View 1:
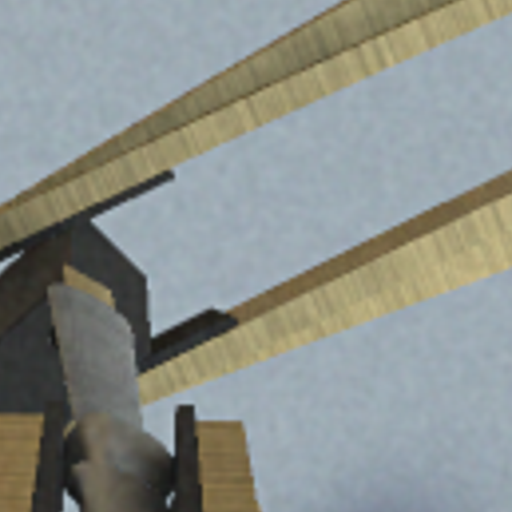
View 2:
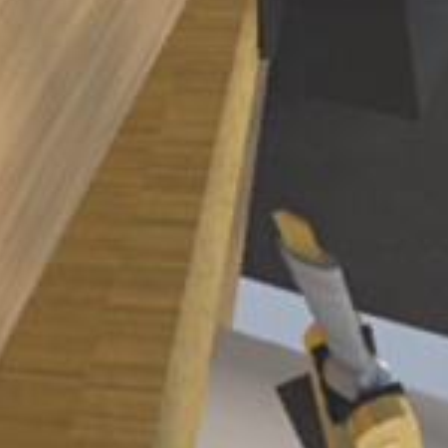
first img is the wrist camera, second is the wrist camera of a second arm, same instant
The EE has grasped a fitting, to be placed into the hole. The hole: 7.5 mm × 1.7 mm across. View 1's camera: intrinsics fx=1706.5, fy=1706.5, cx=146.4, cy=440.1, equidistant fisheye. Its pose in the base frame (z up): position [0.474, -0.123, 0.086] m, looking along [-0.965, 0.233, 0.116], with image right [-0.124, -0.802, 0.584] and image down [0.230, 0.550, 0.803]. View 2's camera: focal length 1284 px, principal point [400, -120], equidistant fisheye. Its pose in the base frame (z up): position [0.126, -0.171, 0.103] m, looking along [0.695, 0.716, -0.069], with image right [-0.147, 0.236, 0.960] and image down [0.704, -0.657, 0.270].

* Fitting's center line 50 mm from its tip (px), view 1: [120, 495]
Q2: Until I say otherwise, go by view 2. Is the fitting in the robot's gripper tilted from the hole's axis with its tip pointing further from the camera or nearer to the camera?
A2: Further
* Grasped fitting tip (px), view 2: [292, 218]
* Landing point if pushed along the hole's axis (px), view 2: [268, 127]
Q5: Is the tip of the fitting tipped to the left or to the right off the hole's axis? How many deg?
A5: Left, 4.4 degrees
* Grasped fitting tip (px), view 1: [84, 280]
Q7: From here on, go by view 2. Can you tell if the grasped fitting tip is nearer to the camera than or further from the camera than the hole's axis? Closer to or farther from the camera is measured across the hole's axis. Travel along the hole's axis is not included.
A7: Nearer
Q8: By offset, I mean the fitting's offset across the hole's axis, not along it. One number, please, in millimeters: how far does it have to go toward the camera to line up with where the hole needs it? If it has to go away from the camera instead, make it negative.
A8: -6.1 mm
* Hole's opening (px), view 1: [68, 351]
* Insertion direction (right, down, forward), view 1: [-0.02, -0.42, 0.91]
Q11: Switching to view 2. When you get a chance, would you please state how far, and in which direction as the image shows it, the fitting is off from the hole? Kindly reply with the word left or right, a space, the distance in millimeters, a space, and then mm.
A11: left 16.1 mm
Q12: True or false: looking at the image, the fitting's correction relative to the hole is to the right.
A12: True
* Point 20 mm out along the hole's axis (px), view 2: [397, 157]
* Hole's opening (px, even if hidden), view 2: [383, 67]
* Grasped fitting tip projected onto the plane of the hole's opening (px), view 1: [87, 226]
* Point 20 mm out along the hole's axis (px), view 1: [64, 412]
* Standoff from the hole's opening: 20.8 mm
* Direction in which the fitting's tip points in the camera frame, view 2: [-0.17, -0.77, -0.62]
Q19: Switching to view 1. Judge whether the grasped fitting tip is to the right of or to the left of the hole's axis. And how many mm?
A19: Right, 1.6 mm
